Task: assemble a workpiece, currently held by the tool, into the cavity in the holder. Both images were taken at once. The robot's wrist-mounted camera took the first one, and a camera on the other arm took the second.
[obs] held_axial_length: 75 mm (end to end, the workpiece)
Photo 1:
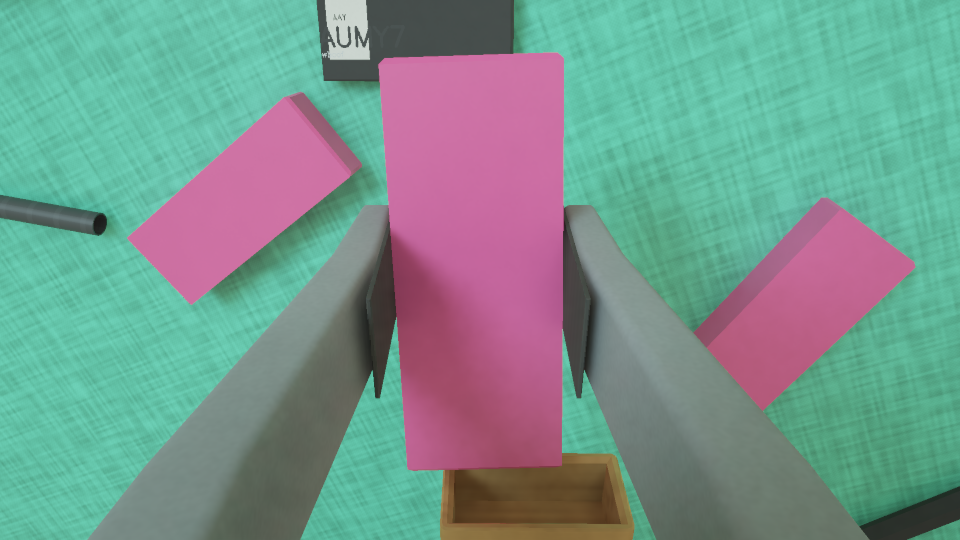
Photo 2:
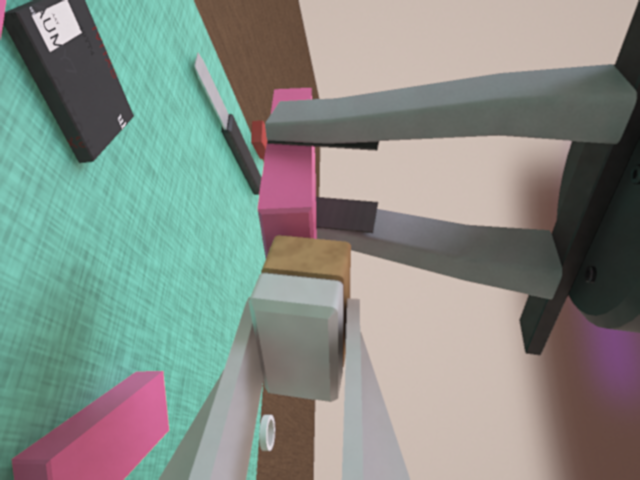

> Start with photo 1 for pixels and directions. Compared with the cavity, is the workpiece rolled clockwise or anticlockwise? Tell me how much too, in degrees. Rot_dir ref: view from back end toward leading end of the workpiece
0°
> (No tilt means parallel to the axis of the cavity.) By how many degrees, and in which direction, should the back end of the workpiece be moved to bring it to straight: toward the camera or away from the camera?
11°, toward the camera
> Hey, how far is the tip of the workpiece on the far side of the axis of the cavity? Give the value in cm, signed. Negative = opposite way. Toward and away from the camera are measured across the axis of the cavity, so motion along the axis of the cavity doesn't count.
+0.6
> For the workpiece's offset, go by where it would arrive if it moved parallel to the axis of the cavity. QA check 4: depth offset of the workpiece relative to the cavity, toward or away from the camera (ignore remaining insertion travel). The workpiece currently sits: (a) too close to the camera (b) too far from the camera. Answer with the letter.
b
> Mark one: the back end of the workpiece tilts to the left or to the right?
left
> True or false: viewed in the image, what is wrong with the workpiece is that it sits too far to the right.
False
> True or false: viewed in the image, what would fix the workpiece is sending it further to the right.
True
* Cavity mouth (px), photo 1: (533, 487)
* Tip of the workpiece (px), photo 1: (484, 452)
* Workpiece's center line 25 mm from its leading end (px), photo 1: (480, 334)
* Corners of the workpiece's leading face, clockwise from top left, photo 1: (418, 438), (550, 435), (556, 467), (413, 470)
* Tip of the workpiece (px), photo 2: (289, 253)
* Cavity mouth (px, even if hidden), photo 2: (314, 287)
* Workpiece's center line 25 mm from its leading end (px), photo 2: (292, 198)
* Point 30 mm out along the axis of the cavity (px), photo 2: (332, 222)
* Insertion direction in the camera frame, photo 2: [-0.18, 0.62, -0.76]
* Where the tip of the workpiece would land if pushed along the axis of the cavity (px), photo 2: (287, 259)
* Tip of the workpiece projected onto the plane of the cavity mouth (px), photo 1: (484, 461)
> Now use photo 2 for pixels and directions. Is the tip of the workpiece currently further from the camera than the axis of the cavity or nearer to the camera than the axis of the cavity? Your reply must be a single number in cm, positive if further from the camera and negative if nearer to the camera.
-0.7
